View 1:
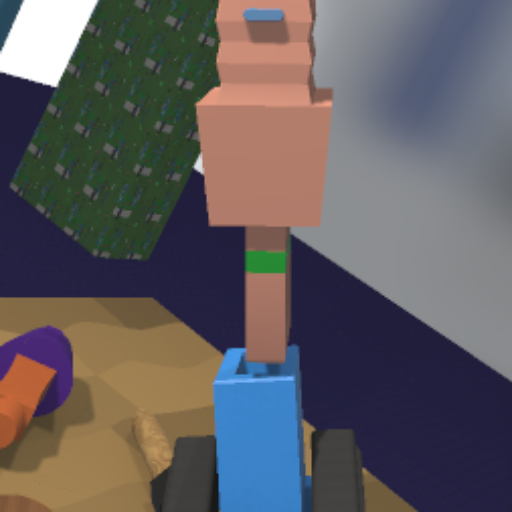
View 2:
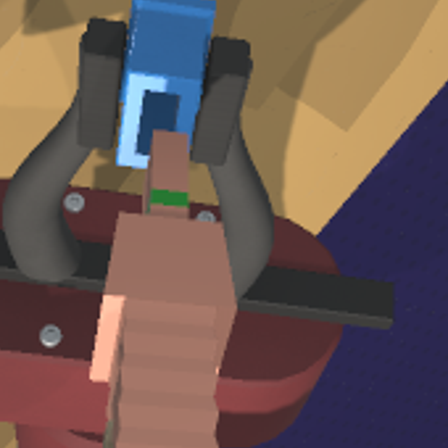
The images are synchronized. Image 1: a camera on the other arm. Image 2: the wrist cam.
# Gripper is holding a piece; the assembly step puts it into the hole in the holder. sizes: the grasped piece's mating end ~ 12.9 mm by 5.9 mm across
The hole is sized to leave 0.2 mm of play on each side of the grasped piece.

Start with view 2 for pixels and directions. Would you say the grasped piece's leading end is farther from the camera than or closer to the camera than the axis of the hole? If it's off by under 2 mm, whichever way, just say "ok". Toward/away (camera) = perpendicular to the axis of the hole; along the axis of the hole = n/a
farther
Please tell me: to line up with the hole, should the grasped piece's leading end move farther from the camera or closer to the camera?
closer
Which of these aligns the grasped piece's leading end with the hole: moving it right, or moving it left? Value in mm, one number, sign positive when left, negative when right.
2
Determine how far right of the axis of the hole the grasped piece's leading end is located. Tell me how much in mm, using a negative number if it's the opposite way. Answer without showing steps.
2
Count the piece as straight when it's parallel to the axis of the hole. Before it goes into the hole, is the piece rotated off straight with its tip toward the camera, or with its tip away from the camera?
It's rotated with its tip toward the camera.
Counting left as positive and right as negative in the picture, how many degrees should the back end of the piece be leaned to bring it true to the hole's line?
4°
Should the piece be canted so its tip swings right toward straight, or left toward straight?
Right
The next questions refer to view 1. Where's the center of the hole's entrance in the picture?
(258, 361)
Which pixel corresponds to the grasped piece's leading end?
(269, 346)
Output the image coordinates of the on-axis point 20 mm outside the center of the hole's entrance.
(251, 239)
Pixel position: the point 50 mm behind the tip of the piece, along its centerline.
(269, 27)
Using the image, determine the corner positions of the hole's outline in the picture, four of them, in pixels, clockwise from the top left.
(242, 352), (279, 350), (275, 372), (234, 374)
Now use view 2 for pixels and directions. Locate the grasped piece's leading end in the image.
(165, 157)
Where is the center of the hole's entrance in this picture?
(157, 124)
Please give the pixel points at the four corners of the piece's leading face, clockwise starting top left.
(154, 129), (187, 133), (176, 184), (144, 181)
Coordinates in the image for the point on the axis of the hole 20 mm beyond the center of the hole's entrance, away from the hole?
(148, 192)
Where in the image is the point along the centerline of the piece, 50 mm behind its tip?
(159, 403)
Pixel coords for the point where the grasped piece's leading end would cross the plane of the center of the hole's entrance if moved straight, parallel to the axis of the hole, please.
(166, 146)
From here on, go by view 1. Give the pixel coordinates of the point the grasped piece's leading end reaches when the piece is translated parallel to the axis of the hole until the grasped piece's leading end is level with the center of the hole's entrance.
(270, 368)
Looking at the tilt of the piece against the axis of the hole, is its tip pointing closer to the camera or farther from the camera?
farther
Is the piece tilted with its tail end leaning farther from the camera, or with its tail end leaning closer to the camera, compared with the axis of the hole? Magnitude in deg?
closer, 9°
